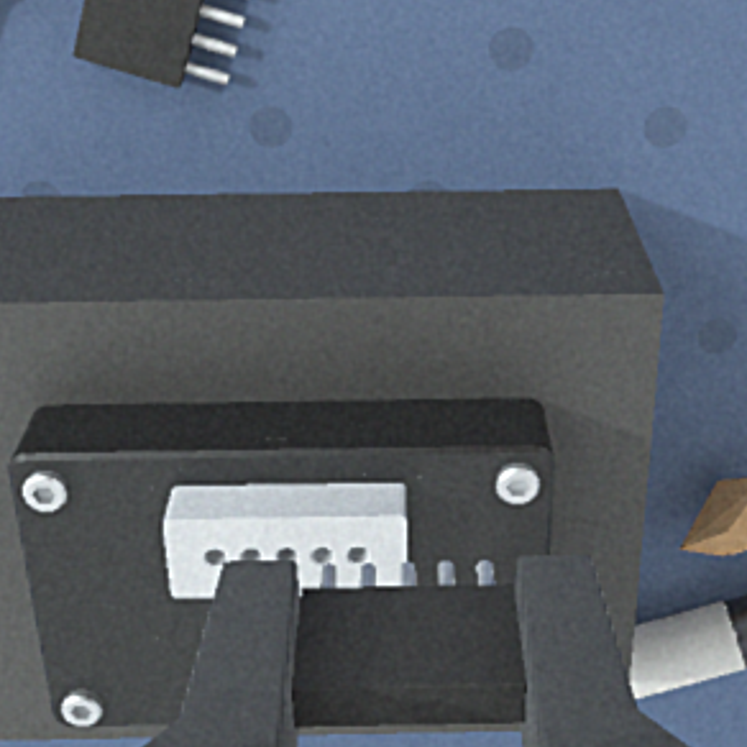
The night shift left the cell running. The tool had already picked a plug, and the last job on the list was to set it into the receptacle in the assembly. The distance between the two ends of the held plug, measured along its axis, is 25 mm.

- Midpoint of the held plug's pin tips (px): (407, 567)
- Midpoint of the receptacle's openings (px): (287, 557)
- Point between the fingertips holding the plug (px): (407, 609)
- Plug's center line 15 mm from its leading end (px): (408, 645)
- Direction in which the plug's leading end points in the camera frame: [-0.02, -0.46, 0.89]
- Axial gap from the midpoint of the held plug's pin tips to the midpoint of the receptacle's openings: 14 mm
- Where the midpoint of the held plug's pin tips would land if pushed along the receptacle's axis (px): (406, 506)
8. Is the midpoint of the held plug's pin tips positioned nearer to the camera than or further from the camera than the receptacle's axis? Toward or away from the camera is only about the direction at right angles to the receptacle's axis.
Nearer
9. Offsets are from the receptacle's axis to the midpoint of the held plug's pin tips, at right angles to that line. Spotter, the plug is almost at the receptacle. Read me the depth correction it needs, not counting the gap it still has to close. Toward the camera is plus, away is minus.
-10 mm
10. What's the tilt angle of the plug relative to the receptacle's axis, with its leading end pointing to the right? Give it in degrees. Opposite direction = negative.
0
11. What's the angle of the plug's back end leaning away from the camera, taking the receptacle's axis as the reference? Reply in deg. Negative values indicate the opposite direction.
0
